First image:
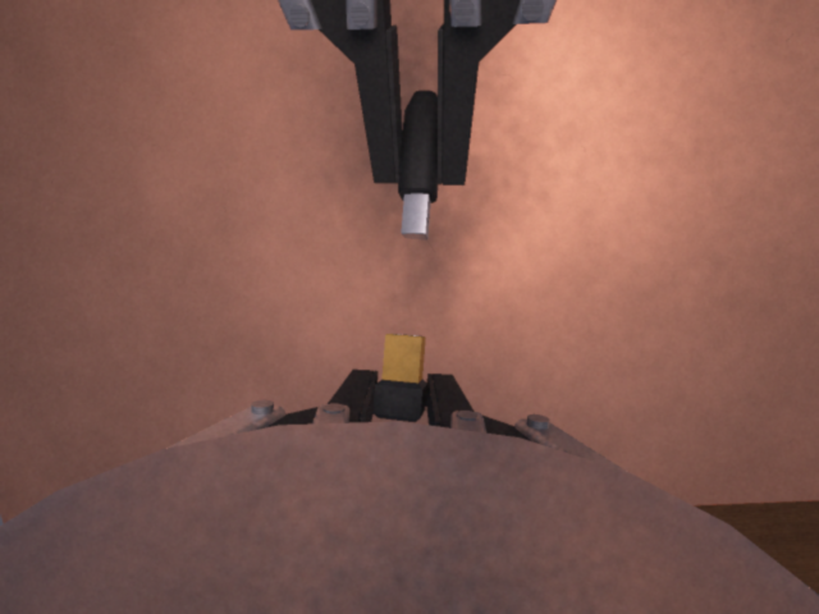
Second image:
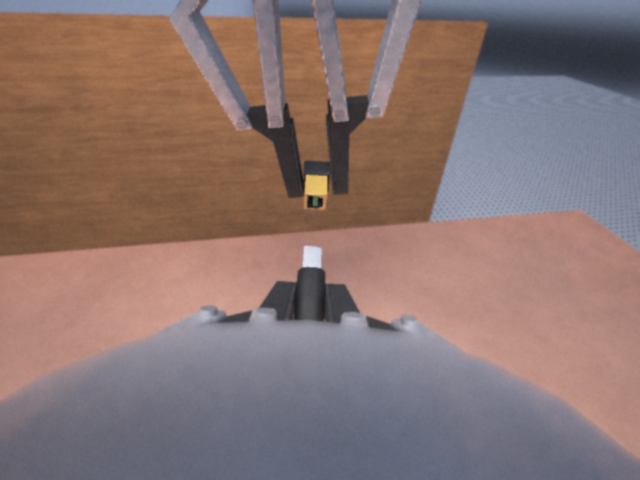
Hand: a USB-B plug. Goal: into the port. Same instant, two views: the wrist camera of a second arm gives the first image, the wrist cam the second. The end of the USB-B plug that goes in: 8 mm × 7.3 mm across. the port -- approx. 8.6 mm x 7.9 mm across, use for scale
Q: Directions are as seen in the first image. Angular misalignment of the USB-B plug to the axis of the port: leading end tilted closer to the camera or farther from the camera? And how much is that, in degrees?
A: 0 degrees
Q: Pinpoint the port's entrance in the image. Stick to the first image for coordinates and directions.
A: (406, 335)
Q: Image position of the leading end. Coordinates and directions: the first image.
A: (414, 236)
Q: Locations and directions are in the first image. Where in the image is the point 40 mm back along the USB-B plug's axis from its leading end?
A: (424, 107)
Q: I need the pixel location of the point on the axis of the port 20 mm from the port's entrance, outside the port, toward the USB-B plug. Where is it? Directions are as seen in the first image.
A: (411, 268)
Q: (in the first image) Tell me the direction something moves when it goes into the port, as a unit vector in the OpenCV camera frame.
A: [-0.08, 1.00, -0.05]
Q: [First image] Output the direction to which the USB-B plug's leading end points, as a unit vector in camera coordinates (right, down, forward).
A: [-0.08, 1.00, -0.05]
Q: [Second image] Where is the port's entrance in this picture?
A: (315, 202)
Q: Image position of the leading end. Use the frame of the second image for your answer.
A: (312, 251)
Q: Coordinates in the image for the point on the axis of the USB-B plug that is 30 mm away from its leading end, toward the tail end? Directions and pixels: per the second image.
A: (309, 316)
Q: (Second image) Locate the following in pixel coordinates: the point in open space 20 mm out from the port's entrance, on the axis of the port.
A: (313, 234)
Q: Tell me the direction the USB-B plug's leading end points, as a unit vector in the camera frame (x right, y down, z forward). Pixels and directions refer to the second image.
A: [0.03, -0.79, 0.61]
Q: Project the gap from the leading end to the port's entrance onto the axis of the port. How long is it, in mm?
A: 30 mm
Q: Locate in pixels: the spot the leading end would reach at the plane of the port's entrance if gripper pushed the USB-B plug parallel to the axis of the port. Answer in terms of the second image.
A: (315, 202)
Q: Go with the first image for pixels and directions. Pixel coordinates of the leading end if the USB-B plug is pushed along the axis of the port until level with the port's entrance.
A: (406, 335)
